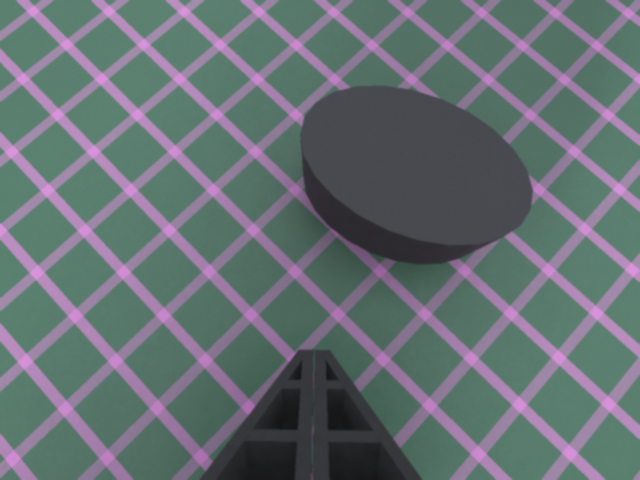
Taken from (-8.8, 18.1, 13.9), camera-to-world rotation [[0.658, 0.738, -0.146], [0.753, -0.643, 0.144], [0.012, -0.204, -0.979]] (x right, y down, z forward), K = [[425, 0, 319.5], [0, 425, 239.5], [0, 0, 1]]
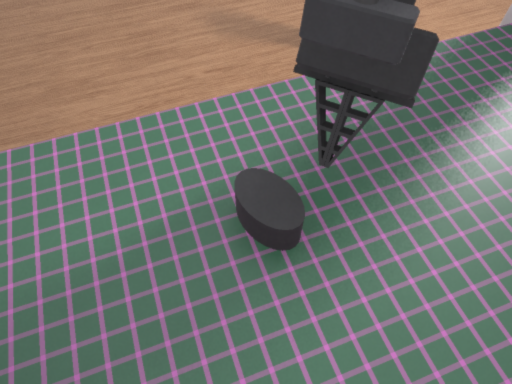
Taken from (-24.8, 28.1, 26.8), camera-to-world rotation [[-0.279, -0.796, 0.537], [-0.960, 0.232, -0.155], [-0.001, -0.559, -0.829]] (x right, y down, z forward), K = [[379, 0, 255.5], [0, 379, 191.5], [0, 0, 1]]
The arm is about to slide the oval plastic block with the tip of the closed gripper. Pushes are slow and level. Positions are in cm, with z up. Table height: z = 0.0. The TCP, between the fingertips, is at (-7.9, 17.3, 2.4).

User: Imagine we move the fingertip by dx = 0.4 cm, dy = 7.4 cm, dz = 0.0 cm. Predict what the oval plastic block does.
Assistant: It slides, and turns counterclockwise by about 30° (seen from above).
